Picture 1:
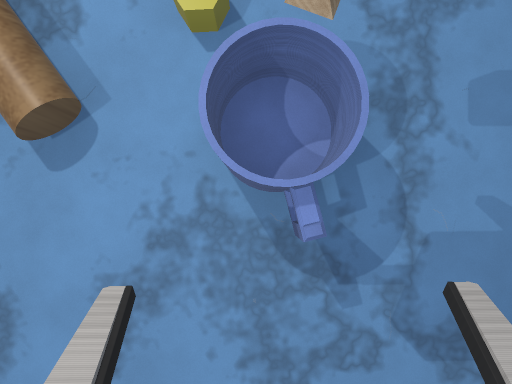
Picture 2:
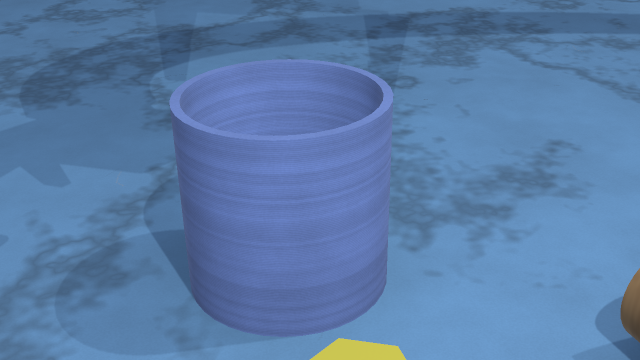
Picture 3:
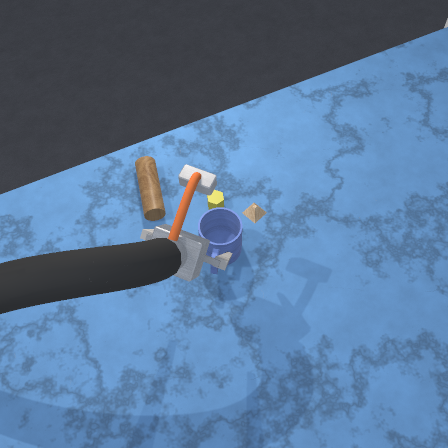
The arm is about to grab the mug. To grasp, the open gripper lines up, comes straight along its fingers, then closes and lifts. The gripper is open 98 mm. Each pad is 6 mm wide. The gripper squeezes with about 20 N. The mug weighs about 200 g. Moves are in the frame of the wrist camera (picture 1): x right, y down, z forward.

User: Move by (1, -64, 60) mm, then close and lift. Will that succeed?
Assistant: Yes

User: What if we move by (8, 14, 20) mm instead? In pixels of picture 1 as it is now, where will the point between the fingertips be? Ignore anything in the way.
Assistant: (305, 314)

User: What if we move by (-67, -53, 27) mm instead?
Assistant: (108, 132)

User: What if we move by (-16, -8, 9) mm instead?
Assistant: (240, 257)

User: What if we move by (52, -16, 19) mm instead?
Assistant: (427, 231)
